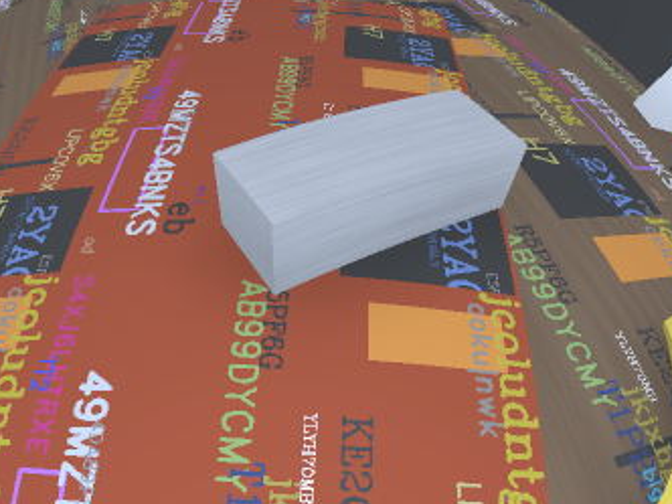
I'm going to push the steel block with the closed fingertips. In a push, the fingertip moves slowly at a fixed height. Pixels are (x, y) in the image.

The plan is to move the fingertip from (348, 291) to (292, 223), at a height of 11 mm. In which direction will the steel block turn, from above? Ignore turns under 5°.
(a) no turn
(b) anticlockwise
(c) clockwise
c
